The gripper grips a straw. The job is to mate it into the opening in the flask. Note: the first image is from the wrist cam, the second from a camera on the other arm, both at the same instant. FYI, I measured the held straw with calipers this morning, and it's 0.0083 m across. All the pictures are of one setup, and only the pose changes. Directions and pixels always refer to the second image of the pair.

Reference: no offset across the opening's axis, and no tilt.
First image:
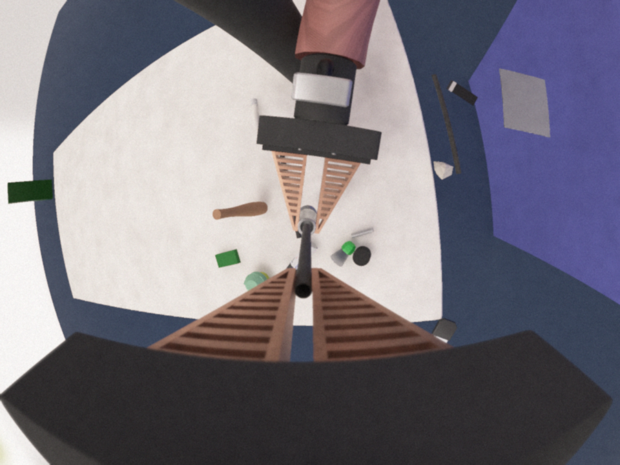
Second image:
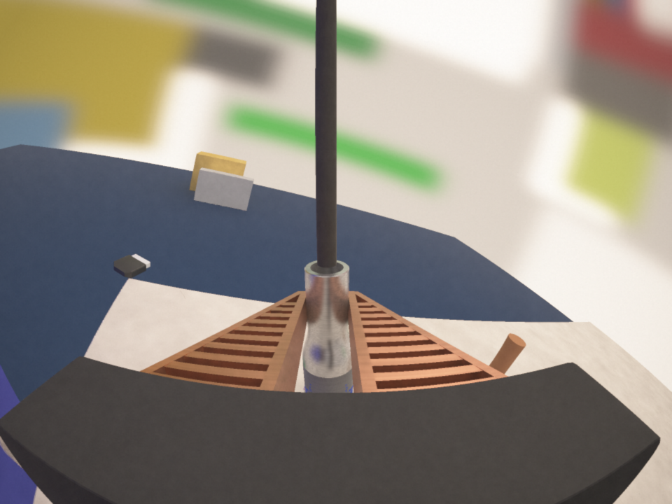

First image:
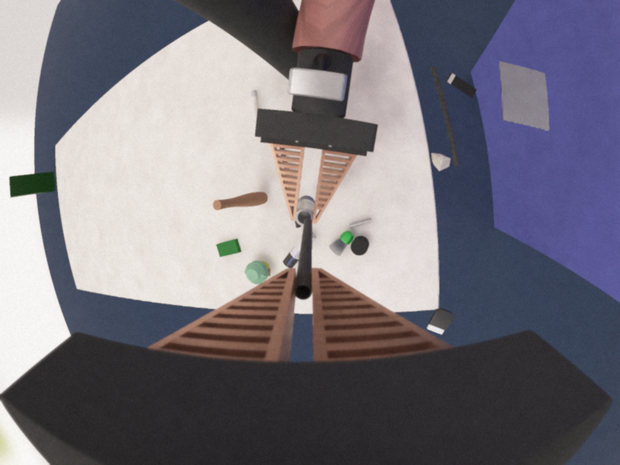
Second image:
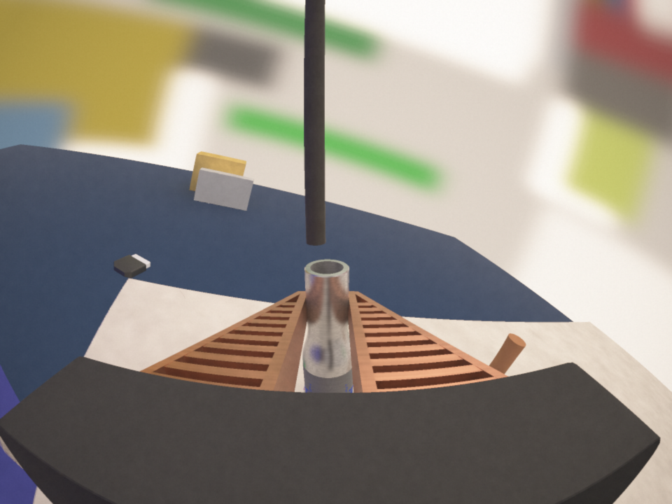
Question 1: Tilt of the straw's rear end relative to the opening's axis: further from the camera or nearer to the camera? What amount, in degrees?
0.0 deg

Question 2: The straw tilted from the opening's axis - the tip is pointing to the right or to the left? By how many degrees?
0.0 deg

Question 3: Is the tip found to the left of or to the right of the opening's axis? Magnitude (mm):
left, 4 mm
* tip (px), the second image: (315, 242)
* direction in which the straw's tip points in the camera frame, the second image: [0.00, 0.94, 0.34]

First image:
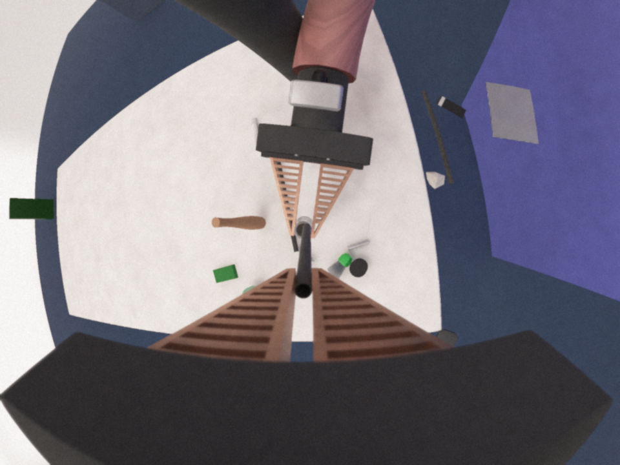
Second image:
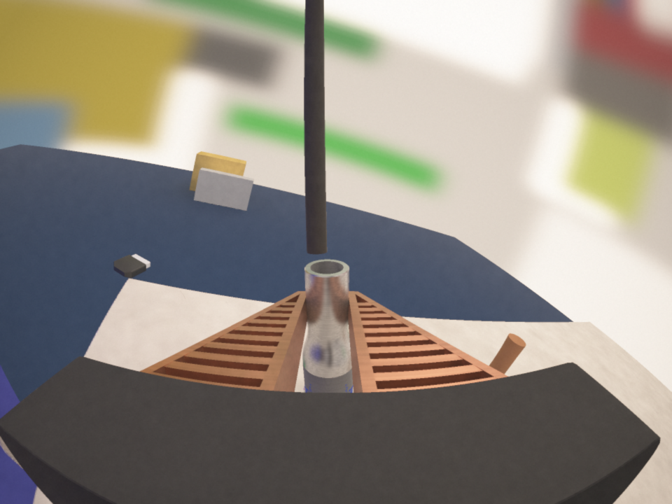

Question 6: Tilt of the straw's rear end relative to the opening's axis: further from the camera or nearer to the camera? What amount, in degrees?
further, 7.2 deg

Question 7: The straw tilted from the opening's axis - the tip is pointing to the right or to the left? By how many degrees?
right, 0.4 deg

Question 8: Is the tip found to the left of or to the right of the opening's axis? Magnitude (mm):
left, 4 mm
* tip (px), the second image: (316, 252)
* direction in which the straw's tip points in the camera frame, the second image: [0.01, 0.98, 0.22]
